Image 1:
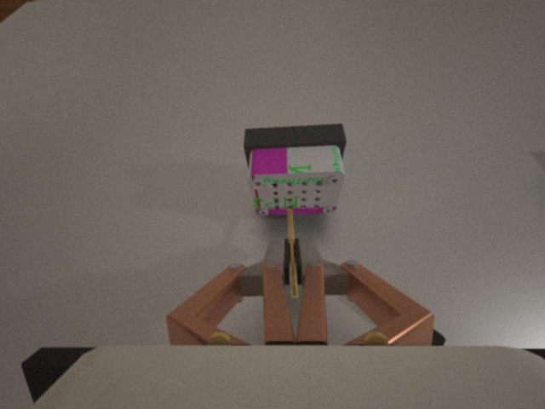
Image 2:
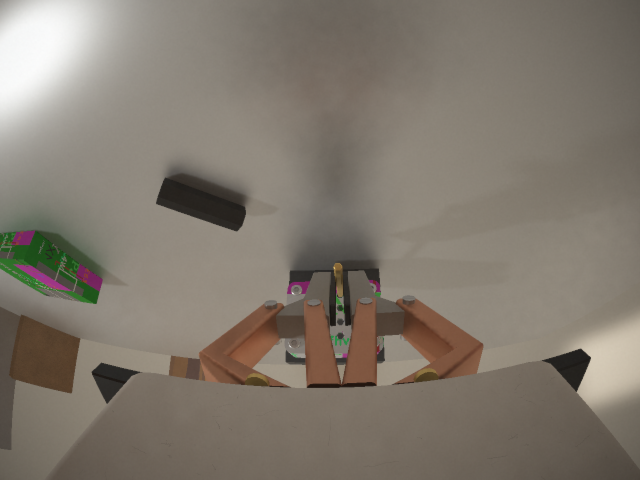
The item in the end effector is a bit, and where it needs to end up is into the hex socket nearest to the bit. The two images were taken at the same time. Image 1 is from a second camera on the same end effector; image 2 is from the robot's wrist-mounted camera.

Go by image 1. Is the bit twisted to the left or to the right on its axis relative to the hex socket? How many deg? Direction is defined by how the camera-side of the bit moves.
Unclear from this view: somewhere between 26° left and 15° right. I'd look again from closer, or from another side.
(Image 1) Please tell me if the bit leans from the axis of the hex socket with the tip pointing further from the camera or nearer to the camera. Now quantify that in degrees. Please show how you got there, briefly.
If it were straight, the bit would be seen about 57° from end-on
It's seen about 49° from end-on
Its tail end leans 57 - 49 = 8° nearer to the camera, so its tip points further from the camera
Final answer: 8° further
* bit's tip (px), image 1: x=289, y=209
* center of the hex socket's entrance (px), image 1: x=290, y=207
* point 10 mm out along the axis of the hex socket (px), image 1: x=290, y=220
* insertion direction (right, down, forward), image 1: [0.01, -0.83, 0.56]
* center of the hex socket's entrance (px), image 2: x=340, y=294
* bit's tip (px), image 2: x=340, y=294
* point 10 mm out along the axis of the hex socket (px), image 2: x=339, y=288
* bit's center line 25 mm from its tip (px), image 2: x=339, y=284
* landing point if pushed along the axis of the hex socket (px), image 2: x=340, y=295
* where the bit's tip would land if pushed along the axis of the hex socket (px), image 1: x=289, y=207
